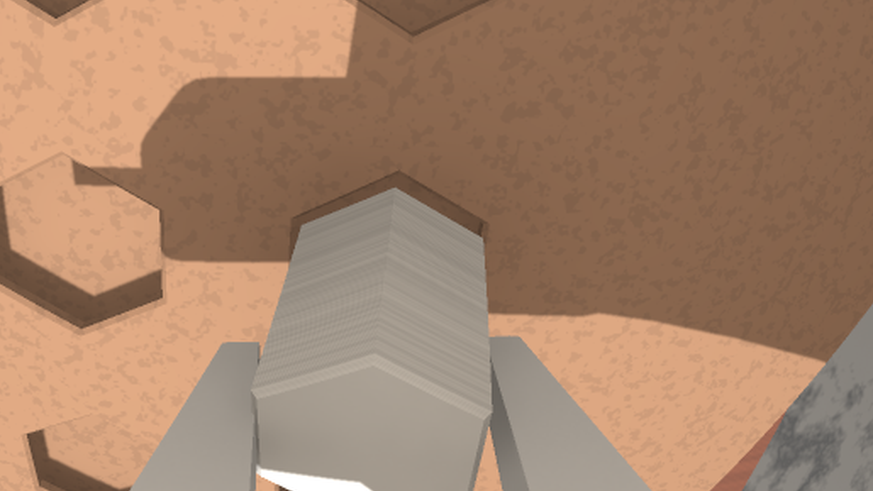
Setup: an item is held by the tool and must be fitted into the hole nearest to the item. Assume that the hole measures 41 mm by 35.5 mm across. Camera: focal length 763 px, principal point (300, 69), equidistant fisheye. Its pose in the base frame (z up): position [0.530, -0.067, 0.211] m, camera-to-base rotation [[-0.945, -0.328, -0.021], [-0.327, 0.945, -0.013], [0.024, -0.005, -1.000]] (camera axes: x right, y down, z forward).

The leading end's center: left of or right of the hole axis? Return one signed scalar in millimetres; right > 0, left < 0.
0.6
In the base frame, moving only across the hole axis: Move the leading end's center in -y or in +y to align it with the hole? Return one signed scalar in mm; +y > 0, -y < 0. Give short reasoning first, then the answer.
Move right ≈ -0.6 mm, along [-0.86, -0.50, 0.09]
Move away from the camera ≈ 2.4 mm, along [-0.50, 0.80, -0.33]
y: -0.6 × -0.5 + 2.4 × 0.8 = 2.2 mm
Final answer: 2.2
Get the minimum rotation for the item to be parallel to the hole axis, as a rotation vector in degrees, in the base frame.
[5, -8, 3]
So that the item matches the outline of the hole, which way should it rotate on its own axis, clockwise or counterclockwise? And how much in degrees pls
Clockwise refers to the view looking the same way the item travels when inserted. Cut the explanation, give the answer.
clockwise, 3°
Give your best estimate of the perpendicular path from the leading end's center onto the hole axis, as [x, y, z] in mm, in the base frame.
[-0.7, 2.2, -0.8]
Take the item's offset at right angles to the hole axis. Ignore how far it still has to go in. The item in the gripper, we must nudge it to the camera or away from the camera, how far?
Away from the camera, 2.4 mm.
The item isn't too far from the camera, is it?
No, it isn't.
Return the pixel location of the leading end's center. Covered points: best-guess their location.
(389, 271)
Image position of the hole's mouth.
(386, 269)
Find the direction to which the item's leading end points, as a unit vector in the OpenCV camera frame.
[0.17, -0.37, 0.92]
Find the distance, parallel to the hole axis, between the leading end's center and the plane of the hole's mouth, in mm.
4.0 mm
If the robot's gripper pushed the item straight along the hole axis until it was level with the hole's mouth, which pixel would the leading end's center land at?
(387, 259)
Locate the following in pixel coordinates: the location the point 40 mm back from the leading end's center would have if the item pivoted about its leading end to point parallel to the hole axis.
(417, 425)
